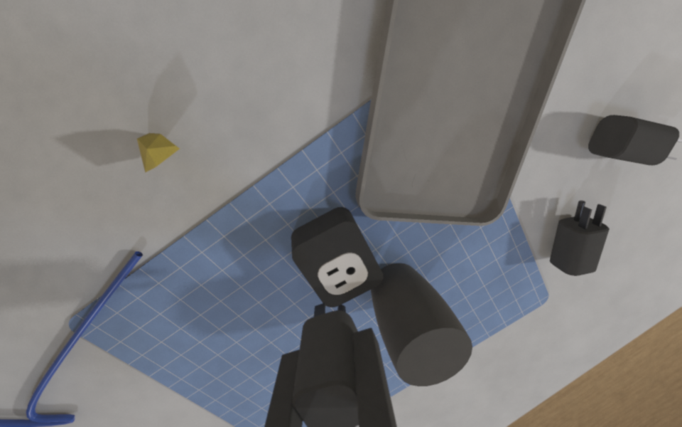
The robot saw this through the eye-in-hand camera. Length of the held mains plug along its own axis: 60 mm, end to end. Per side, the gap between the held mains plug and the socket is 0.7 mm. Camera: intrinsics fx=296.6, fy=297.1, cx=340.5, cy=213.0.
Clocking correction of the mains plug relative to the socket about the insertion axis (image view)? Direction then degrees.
CCW 5 deg
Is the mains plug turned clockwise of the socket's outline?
Yes.
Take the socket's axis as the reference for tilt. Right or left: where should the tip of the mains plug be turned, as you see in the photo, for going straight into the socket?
left
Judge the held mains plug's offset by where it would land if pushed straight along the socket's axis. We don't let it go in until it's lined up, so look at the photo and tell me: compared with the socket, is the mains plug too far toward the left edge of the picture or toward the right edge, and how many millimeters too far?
Toward the left edge, 13 mm
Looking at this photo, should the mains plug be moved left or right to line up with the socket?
It should be moved right.
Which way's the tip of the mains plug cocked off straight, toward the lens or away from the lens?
Away
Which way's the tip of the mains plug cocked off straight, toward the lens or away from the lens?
Away
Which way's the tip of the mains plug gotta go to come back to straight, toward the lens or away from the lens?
Toward
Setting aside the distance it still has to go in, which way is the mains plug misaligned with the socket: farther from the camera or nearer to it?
Nearer
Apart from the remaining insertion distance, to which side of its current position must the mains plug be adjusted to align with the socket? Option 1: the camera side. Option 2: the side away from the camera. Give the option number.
2
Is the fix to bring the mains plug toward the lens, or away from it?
Away from the lens, 3 mm.
